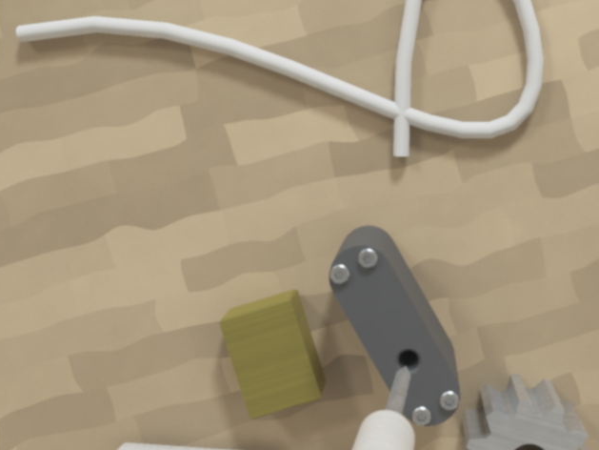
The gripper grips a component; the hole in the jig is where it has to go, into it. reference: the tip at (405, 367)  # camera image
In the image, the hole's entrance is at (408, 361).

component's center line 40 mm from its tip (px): (386, 439)
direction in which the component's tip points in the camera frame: [0.09, -0.04, 0.99]
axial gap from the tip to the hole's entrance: 15.1 mm
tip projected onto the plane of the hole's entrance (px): (406, 347)

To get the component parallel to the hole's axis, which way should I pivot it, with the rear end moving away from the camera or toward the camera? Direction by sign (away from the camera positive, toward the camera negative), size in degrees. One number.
0

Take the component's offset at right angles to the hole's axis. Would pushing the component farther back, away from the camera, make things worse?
No

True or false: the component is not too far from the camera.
True

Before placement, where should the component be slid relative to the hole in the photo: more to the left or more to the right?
It should be slid more to the right.

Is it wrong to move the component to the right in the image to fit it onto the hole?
No

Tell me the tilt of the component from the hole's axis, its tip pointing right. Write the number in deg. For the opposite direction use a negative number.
5
